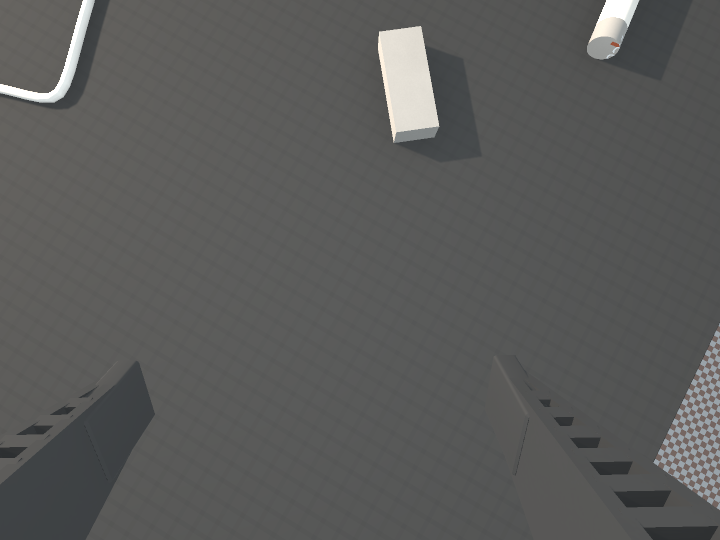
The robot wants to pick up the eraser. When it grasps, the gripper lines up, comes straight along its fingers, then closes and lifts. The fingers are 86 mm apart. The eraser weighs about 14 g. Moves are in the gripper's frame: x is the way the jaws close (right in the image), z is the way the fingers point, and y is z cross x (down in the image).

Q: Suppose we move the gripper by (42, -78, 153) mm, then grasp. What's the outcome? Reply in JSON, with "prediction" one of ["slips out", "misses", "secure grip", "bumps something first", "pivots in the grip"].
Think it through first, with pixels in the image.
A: Open fingertips: (333, 78) and (491, 77)
Their height above the table: 10 mm
Way in: clear.
The fingers overlap it by 7 mm from their tips.
Width at the pads: 24 mm
Once gripped, the pads press on it about 10° from head-on.
Weight: about 14 g
Center of mass: (407, 85)
The pads can hold that.
Answer: {"prediction": "secure grip"}
